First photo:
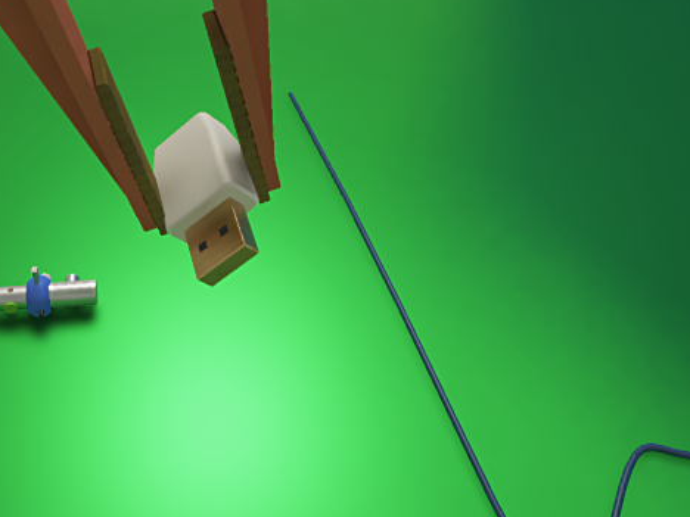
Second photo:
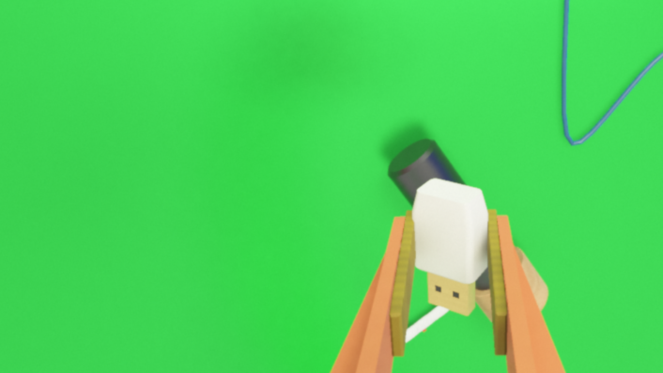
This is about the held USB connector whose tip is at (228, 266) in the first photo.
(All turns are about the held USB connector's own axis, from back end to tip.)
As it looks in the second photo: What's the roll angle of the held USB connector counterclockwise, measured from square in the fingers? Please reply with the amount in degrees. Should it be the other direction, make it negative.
-28.9

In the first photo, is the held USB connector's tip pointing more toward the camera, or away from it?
Toward
